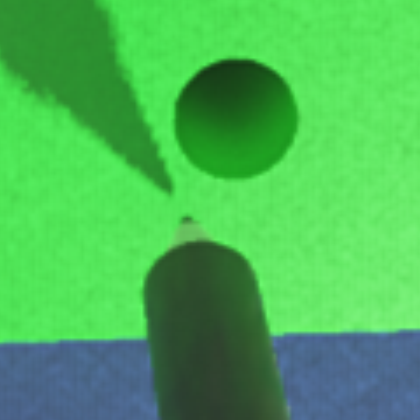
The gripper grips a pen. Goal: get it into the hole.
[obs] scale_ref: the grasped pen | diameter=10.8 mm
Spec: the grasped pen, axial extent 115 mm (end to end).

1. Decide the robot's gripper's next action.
Tilt the pen's back end 4.3° nearer to the camera, pivoting on its leading end. Move the pen 7 mm to the right and 8 mm nearer to the camera. Then guide it straight in.
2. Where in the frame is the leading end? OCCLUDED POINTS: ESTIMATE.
[187, 219]
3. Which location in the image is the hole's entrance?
[235, 120]
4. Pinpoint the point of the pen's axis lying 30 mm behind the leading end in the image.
[217, 385]
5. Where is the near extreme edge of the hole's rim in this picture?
[221, 59]
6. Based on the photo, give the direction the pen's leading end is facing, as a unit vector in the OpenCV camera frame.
[-0.15, -0.64, 0.76]
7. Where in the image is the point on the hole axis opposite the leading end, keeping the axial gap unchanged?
[238, 128]
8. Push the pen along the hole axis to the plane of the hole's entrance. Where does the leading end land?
[185, 211]
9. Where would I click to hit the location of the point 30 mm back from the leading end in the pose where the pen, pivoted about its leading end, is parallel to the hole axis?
[217, 361]
